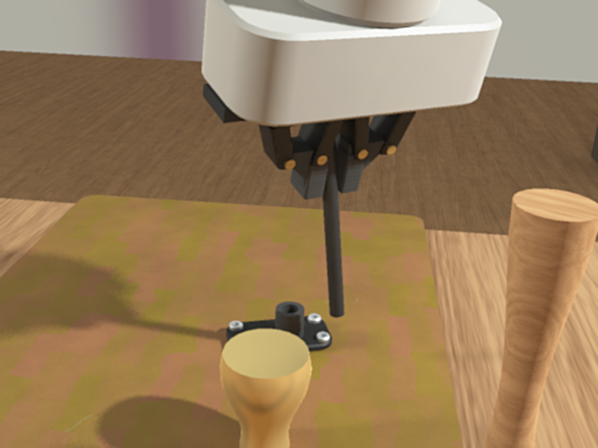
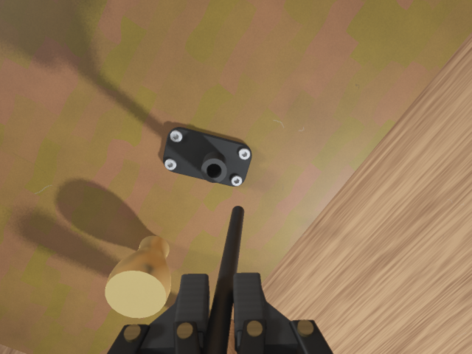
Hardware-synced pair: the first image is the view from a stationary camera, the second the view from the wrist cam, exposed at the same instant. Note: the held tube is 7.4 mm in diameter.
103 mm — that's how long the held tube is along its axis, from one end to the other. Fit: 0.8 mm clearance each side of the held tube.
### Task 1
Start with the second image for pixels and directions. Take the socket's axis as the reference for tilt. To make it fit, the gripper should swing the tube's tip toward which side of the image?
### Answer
Left

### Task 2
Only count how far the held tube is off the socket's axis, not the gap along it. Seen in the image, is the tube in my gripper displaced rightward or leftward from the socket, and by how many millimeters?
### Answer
Rightward, 14.2 mm

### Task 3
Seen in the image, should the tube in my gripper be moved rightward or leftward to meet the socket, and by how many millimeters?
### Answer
Leftward, 14.2 mm

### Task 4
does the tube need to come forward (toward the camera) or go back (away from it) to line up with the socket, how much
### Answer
forward, 23.0 mm

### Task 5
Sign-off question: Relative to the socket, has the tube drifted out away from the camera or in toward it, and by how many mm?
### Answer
Out away from the camera, 23.0 mm

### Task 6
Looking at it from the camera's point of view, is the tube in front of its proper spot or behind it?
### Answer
behind
